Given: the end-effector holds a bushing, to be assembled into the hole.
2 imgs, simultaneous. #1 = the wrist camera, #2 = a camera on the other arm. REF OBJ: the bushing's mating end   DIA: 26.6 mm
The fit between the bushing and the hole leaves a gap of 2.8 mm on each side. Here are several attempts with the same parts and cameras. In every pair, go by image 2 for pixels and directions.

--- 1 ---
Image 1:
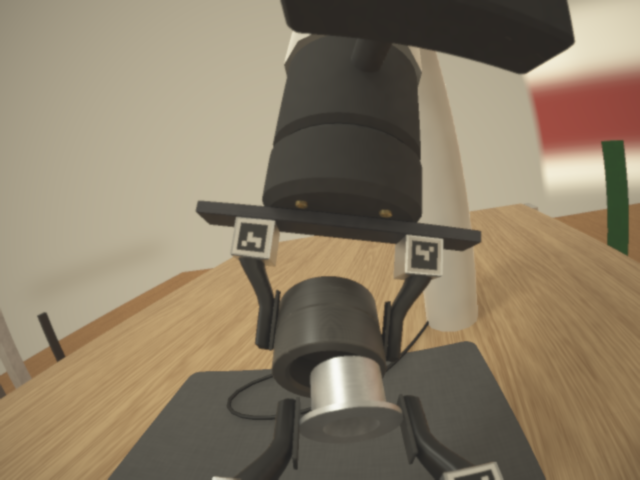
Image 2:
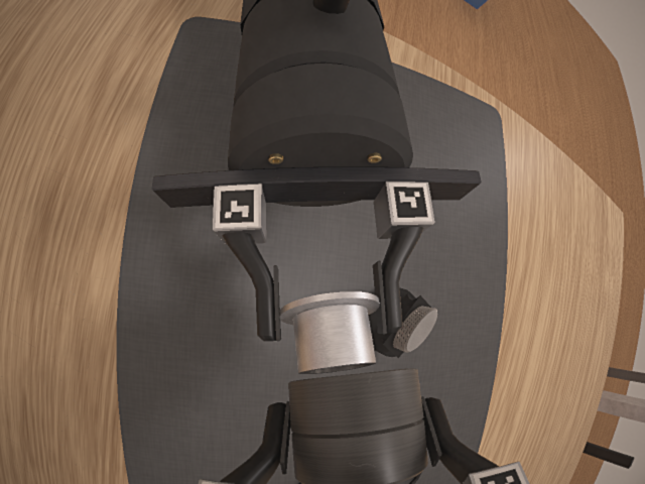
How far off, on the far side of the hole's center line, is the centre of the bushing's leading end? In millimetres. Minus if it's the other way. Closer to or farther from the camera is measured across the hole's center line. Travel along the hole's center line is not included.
-6.1

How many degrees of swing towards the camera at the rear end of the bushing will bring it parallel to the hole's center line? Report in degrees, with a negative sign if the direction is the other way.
0

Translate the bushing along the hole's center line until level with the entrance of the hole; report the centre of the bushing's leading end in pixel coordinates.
(338, 378)

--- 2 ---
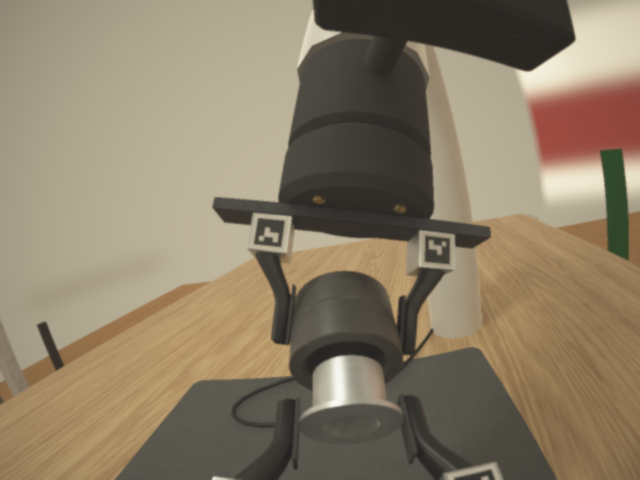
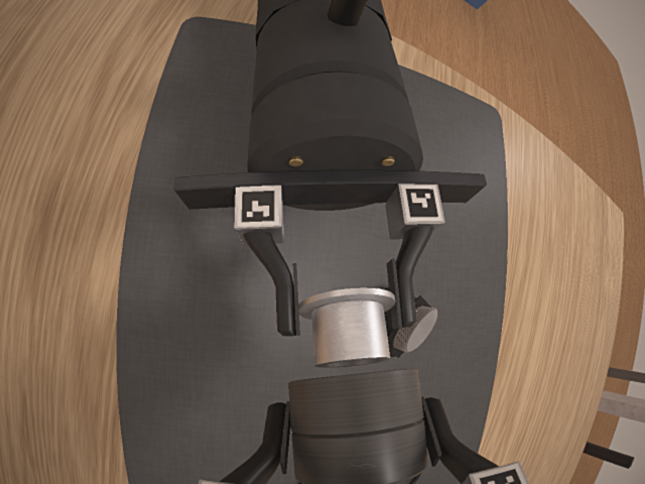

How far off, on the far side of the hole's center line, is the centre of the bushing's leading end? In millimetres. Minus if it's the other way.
-2.6

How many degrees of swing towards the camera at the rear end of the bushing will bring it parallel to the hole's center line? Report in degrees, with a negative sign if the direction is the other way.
0

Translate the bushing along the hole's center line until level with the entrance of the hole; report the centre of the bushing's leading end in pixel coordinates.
(354, 377)

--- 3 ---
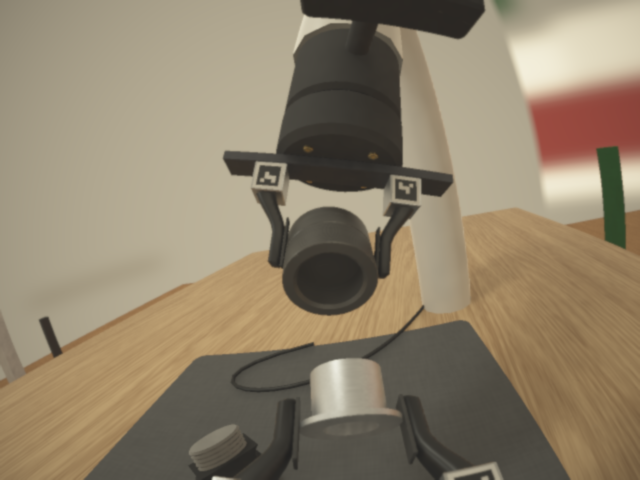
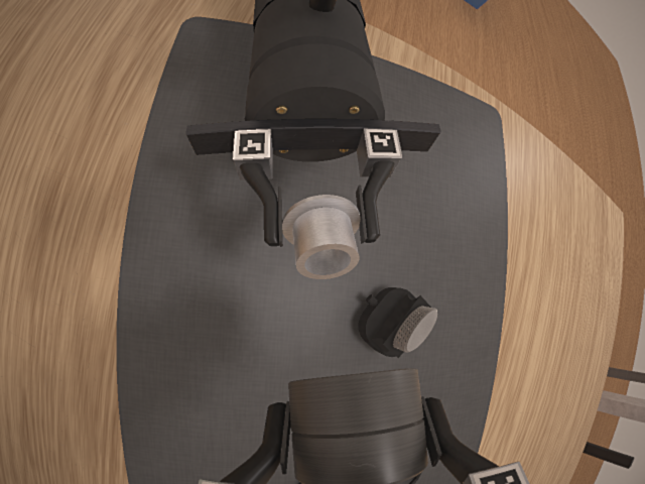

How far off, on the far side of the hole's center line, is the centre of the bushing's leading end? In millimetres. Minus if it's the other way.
4.6

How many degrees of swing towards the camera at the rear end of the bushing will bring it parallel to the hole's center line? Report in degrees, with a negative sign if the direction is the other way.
9

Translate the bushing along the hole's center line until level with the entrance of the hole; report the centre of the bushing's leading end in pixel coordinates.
(338, 379)

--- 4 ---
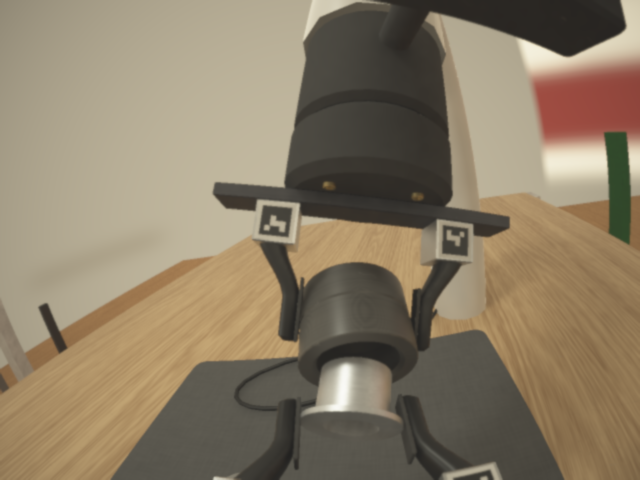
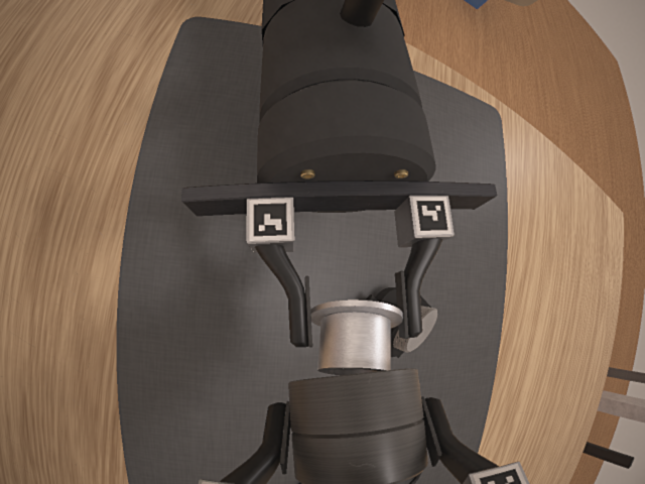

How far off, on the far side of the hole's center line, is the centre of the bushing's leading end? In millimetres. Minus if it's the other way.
2.1

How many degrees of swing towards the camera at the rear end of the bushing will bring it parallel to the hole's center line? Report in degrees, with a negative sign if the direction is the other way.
3

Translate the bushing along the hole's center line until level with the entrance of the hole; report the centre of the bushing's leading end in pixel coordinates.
(354, 377)

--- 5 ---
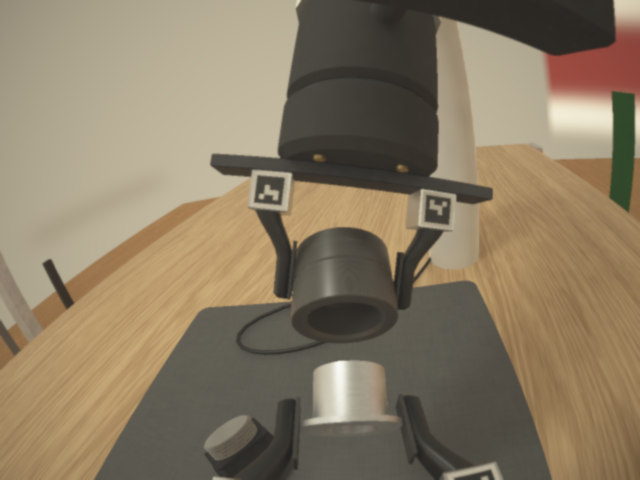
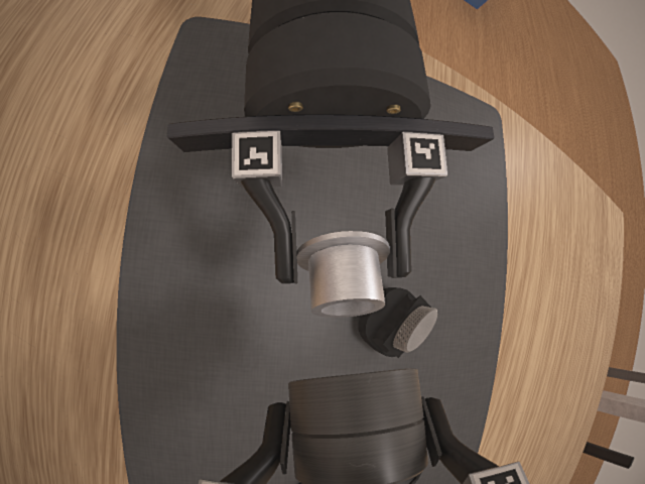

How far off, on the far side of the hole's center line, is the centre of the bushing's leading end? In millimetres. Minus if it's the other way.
-5.8

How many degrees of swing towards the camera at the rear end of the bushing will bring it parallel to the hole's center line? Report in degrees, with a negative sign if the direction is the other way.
-1

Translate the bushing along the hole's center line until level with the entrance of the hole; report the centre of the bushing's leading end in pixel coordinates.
(355, 376)

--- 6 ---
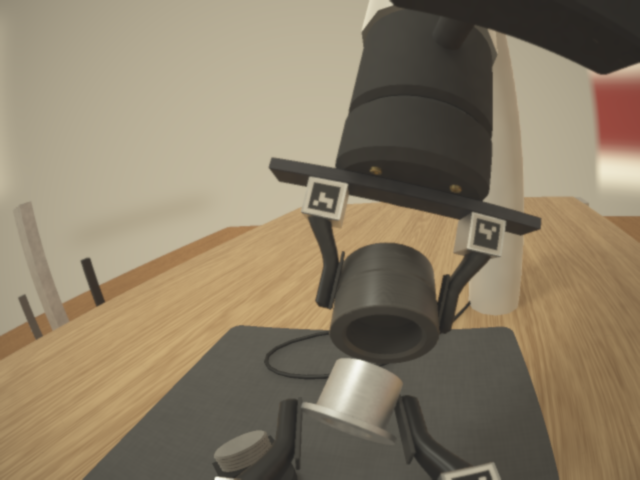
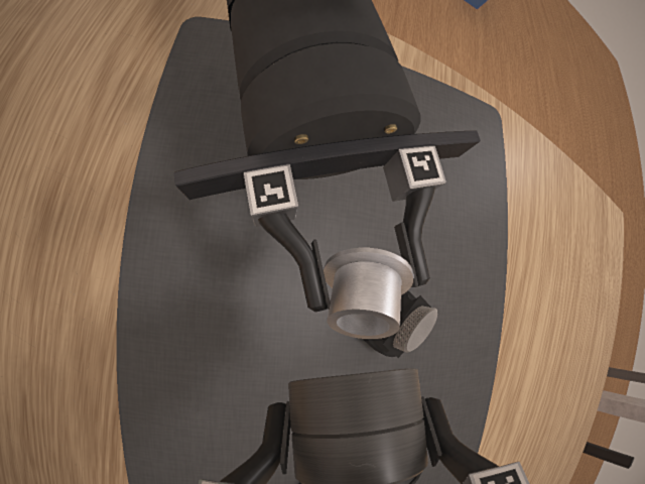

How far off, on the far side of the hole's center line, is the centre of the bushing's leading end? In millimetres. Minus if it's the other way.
-2.2

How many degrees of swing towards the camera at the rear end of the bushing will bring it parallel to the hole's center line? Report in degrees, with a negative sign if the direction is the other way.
12

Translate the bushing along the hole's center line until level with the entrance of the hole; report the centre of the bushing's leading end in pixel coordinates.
(368, 375)
